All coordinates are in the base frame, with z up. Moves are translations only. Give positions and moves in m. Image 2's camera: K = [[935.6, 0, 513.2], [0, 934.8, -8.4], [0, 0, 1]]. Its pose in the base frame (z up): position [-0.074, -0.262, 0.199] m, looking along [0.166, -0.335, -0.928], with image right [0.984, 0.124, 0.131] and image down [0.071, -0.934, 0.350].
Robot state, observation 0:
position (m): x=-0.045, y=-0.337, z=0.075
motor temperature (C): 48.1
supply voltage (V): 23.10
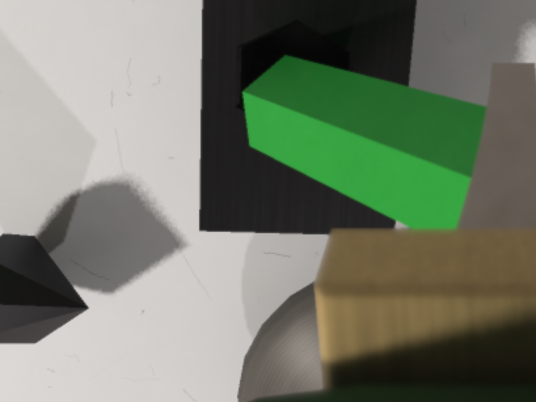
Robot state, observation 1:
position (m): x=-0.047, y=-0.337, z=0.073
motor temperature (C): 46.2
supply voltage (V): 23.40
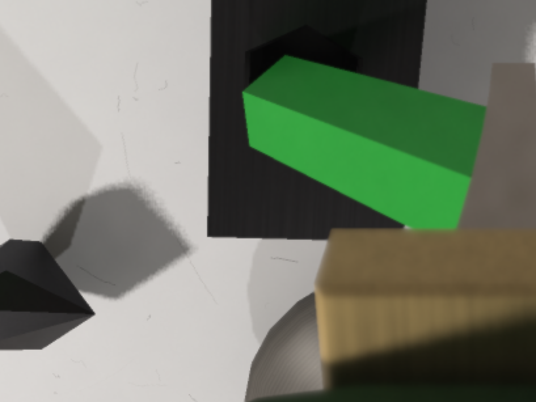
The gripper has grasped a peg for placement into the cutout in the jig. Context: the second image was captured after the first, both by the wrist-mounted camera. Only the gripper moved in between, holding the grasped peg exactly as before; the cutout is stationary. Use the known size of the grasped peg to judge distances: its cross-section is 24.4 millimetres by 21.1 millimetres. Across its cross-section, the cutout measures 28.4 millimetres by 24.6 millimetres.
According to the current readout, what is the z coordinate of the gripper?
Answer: 0.073 m
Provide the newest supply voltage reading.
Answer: 23.40 V
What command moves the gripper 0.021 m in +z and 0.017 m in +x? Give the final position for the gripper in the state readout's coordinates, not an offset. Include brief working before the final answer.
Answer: Now at x=-0.047, y=-0.337, z=0.073
Move by x=0.017, y=0.000, z=0.021
x: -0.047 + 0.017 = -0.030
y: -0.337 + 0.000 = -0.337
z: 0.073 + 0.021 = 0.094
Answer: x=-0.030, y=-0.337, z=0.094
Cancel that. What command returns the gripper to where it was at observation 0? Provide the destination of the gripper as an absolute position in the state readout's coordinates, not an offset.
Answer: x=-0.045, y=-0.337, z=0.075
